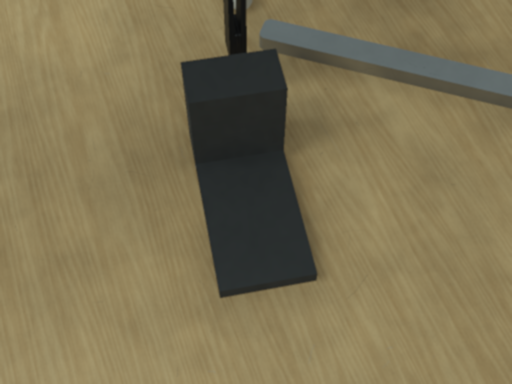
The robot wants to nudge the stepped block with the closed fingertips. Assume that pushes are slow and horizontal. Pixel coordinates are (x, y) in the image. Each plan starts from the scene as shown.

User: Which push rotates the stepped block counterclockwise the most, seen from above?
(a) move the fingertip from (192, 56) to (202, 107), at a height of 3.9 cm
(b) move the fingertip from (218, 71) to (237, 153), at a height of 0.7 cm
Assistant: (a)
